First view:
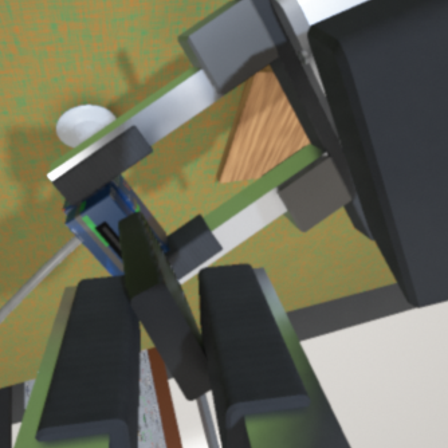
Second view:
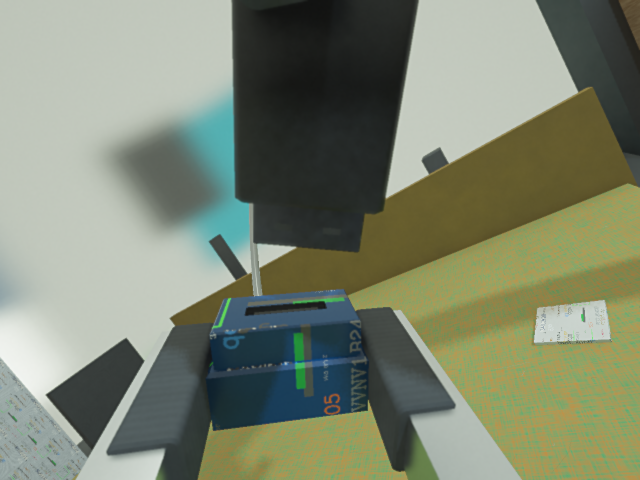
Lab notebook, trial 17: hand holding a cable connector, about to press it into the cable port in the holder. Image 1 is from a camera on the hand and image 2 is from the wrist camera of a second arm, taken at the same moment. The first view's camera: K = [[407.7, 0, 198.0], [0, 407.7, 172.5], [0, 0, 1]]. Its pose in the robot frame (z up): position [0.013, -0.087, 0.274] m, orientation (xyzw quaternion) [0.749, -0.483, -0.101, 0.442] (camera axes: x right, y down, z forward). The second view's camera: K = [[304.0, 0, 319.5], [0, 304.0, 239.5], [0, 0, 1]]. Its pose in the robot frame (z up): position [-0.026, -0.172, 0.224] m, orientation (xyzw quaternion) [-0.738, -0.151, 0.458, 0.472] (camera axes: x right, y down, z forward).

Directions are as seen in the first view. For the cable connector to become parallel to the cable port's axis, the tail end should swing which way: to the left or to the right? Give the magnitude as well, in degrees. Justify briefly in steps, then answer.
Tip at [146, 244]
30 mm back along its center line: [162, 296]
If it were straight, that would be at [153, 315]
The difference has a component of 8.7 px to the right
At about 4.71 px/mm, that's 8.7 / 4.71 = 1.8 mm
Its tail end leans asin(1.8 / 30) = 3° that way, so its tip points to the left
So: left, 3°
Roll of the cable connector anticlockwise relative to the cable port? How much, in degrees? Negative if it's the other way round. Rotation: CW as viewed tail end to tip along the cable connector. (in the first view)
-9
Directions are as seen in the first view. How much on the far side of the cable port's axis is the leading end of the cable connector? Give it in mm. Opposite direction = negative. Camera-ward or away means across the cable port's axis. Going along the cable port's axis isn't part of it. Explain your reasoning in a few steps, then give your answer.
The first view: tip at [146, 244], cable port at [117, 245]
The second view: tip at [306, 244], cable port at [286, 308]
Let g be the gap along the axis, d the offset away from the first view's camera, and s the offset to the right in the first view
s ≈ 8.8 mm
In the first view it looks -0.3 mm out along the axis: 0.51 g + 0.86 d - 0.05 s = -0.3
In the second view it looks 11.2 mm out along the axis: 0.89 g + 0.25 d - 0.38 s = 11.2
Solving: g = 19.6 mm, d = -11.4 mm
So: -11.4
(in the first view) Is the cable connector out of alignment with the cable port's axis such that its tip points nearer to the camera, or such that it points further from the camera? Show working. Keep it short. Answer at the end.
If it were straight, the cable connector would be seen about 31° from end-on
It's seen about 22° from end-on
Its tail end leans 31 - 22 = 9° nearer to the camera, so its tip points further from the camera
So: further
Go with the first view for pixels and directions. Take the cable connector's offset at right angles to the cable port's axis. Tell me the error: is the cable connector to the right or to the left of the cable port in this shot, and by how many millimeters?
To the right, 8.8 millimeters
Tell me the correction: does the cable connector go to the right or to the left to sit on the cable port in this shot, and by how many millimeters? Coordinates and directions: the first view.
To the left, 8.8 millimeters
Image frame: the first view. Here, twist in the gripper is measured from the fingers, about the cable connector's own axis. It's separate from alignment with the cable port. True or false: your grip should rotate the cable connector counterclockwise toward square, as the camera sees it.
False
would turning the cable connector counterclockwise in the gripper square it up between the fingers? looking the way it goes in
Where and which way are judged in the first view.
no
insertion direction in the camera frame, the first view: [-0.17, -0.35, 0.92]
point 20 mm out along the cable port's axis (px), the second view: [281, 227]
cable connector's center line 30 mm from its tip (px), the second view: [320, 59]
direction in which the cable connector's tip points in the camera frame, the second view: [-0.09, 0.93, 0.37]
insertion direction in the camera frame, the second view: [0.03, 0.97, 0.25]
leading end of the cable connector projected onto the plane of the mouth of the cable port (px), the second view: [310, 337]
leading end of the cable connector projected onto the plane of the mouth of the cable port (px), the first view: [143, 213]
